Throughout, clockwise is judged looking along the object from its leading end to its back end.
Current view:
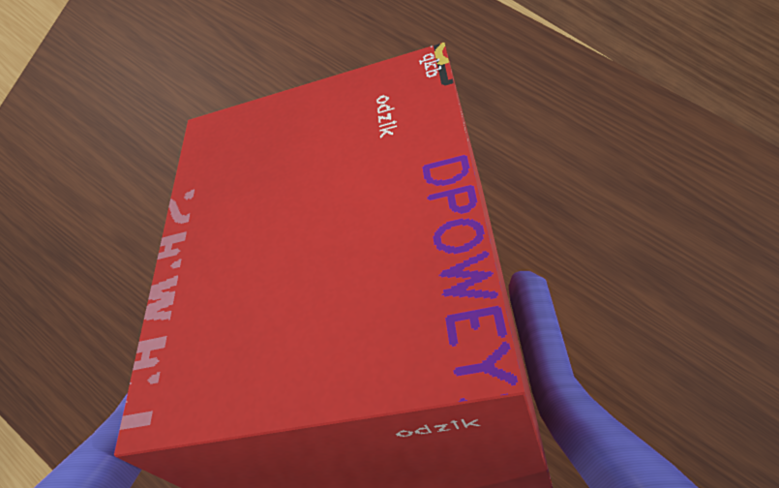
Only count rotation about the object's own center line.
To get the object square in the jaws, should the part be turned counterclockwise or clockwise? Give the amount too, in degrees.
Counterclockwise, 18°

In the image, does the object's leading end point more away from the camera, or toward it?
Away

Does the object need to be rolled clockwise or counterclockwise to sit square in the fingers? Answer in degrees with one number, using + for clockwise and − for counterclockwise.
-18
